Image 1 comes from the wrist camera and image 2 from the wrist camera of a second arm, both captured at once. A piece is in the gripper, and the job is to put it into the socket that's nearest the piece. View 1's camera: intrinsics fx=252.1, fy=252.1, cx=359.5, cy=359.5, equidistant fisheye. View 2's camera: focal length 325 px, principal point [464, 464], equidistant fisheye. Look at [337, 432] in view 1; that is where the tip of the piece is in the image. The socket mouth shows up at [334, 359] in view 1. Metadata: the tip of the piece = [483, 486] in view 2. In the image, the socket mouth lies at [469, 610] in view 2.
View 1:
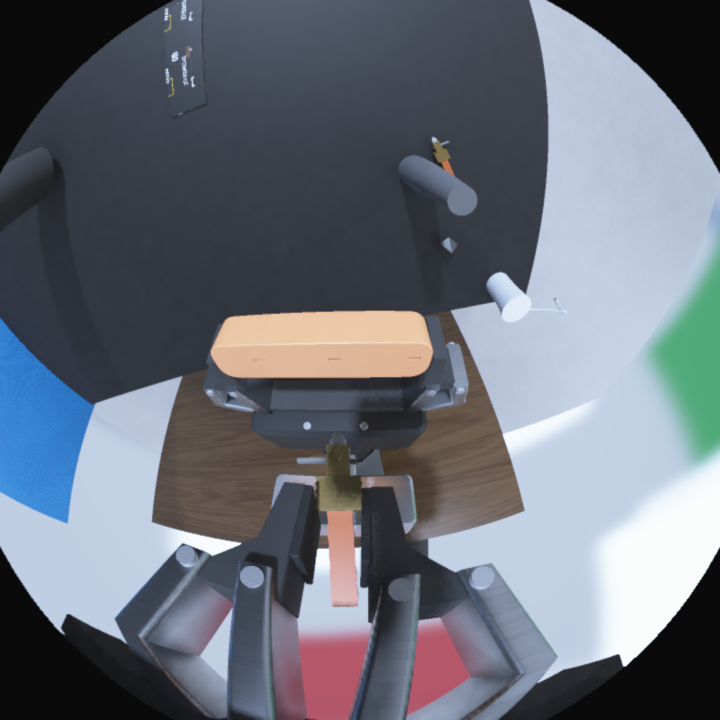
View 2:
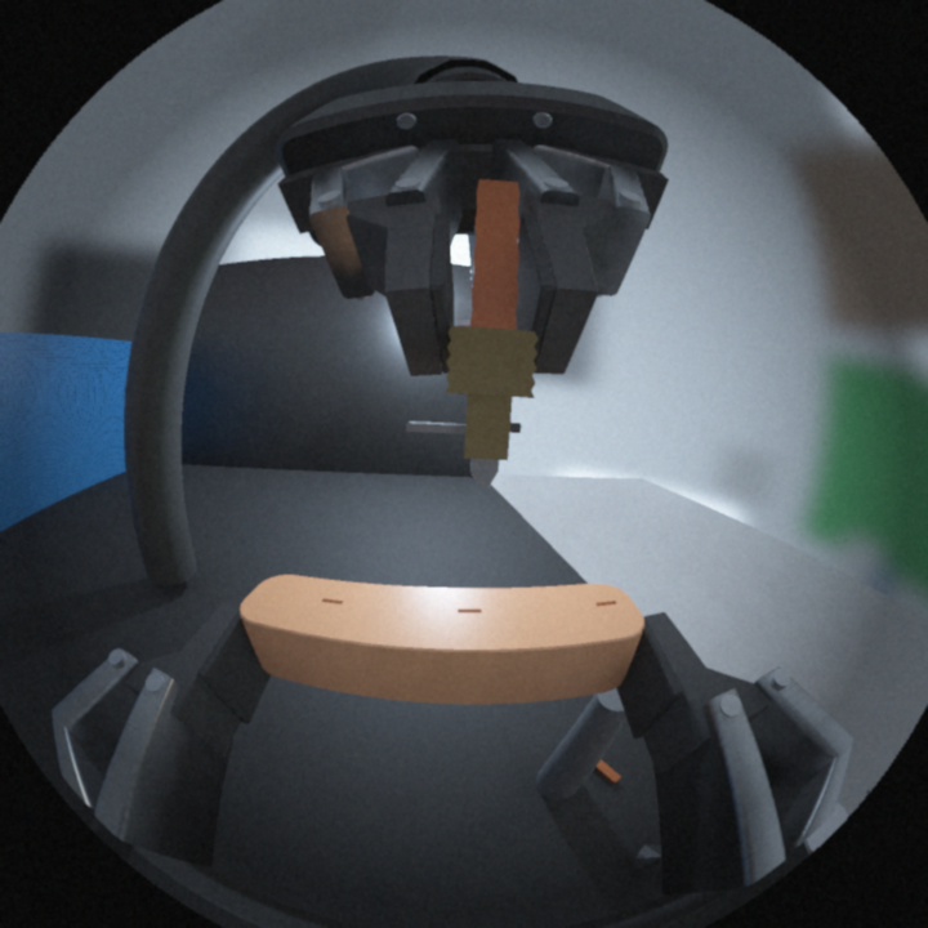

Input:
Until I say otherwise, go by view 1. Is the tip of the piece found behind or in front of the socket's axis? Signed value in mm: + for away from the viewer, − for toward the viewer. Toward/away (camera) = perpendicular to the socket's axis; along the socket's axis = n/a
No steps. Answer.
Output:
+2.6
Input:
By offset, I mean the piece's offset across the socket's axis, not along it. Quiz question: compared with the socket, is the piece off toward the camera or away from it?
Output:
Away from it
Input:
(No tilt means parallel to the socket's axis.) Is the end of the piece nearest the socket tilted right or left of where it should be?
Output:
left
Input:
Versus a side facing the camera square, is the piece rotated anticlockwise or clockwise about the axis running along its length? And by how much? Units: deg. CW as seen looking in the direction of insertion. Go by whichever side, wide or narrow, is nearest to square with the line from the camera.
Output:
Unclear from this view: probably between 15° clockwise and 16° anticlockwise. I'd look again from closer, or from another side.
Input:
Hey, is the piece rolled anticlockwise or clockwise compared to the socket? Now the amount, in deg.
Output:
0°
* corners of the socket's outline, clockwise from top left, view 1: [327, 358], [341, 358], [341, 360], [328, 360]
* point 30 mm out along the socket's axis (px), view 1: [330, 440]
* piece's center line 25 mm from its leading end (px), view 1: [340, 514]
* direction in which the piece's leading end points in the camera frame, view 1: [-0.06, -0.78, 0.62]
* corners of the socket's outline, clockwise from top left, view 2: [457, 608], [481, 608], [481, 612], [457, 612]
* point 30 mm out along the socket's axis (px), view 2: [471, 461]
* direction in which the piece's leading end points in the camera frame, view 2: [-0.05, 0.98, 0.21]
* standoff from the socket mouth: 26.5 mm
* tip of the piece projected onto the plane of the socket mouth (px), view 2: [479, 619]
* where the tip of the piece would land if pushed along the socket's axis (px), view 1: [340, 364]
